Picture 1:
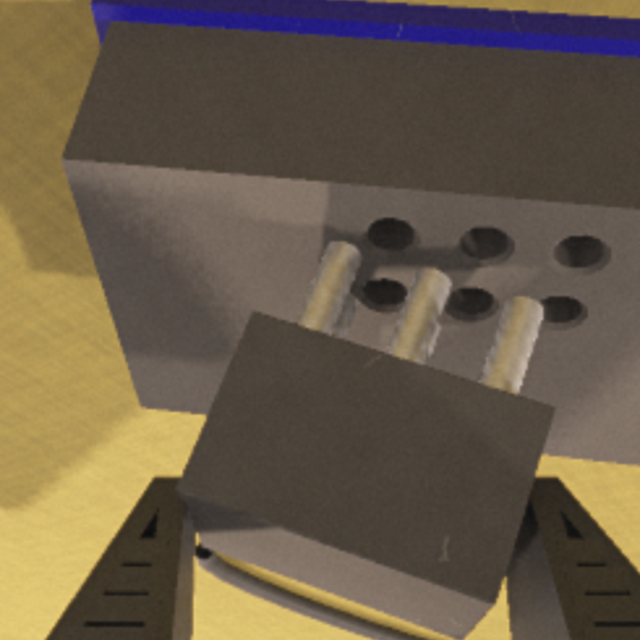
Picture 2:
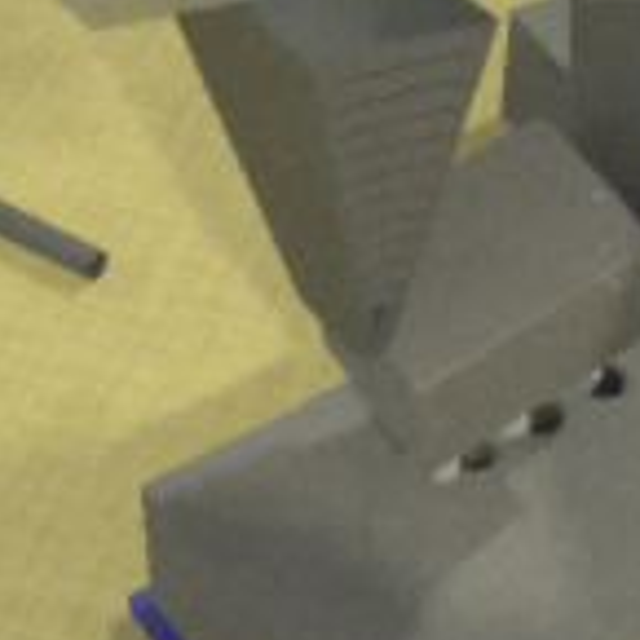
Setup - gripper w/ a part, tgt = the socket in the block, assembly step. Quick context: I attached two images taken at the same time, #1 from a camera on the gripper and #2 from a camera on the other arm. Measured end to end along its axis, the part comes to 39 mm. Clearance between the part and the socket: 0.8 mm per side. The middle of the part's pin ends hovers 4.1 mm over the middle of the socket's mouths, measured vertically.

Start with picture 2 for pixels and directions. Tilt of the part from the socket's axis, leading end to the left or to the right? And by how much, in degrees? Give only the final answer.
Right, 4°
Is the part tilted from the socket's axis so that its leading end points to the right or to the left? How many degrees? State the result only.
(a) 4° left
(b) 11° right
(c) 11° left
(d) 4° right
d
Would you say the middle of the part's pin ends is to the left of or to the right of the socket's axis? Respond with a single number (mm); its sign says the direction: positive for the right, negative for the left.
-4
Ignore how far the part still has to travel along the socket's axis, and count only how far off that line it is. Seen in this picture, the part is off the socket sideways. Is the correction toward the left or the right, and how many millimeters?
Toward the right, 4 mm
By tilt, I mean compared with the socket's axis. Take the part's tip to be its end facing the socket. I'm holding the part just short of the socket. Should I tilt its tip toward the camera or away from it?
Toward the camera.
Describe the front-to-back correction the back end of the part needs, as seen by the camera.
Leaning away from the camera
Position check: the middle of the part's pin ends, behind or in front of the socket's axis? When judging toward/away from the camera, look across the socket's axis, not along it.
In front
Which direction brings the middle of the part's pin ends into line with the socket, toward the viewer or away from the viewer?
Away
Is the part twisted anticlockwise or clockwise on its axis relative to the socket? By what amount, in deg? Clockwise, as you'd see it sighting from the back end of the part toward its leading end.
Clockwise, 2°
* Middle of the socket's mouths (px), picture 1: [477, 277]
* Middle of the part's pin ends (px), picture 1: [428, 302]
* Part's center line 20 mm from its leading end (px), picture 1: [380, 433]
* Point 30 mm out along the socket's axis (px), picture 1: [462, 475]
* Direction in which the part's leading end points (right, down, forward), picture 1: [0.36, -0.88, 0.31]
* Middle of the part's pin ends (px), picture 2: [488, 392]
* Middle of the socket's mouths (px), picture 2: [514, 389]
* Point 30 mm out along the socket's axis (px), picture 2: [531, 241]
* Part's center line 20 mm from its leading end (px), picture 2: [485, 322]
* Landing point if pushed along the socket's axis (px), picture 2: [486, 411]
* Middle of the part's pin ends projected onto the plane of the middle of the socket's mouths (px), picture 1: [430, 278]
